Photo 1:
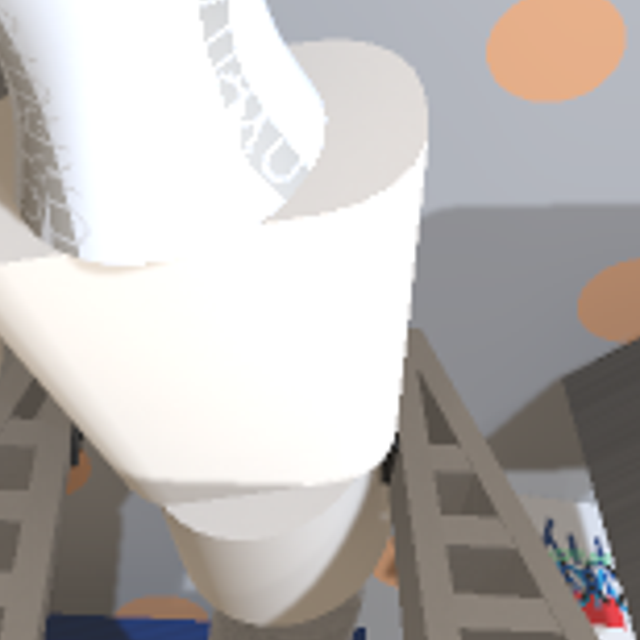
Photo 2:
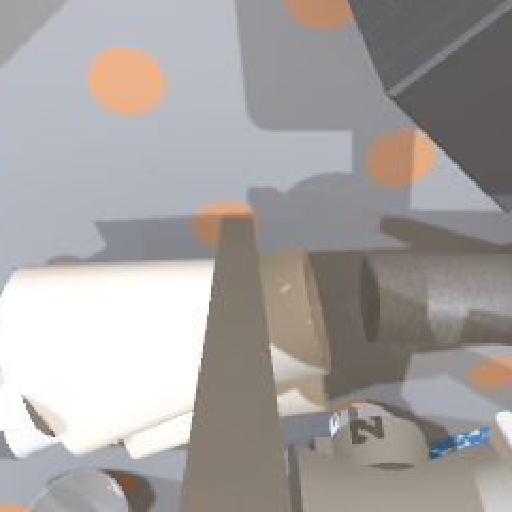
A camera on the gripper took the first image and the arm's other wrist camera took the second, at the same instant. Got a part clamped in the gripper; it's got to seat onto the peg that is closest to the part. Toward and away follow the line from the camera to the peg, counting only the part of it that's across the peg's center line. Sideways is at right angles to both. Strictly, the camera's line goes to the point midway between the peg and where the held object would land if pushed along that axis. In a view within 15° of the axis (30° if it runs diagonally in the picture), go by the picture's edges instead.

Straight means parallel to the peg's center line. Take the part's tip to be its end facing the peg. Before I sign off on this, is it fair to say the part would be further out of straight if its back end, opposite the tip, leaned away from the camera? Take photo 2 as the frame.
Yes
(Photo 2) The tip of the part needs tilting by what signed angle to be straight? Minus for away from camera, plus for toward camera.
-14°
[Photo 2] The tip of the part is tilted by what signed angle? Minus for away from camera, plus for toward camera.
+14°
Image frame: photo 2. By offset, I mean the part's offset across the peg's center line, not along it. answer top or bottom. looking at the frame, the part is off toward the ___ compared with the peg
bottom
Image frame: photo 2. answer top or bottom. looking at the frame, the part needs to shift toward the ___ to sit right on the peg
top
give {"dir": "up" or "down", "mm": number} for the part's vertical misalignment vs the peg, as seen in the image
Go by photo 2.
{"dir": "down", "mm": 1.9}
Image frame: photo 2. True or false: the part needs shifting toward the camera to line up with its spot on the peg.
True
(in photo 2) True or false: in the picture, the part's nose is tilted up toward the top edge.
True
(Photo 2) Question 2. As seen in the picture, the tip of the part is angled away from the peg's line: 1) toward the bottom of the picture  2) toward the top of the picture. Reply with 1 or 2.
2
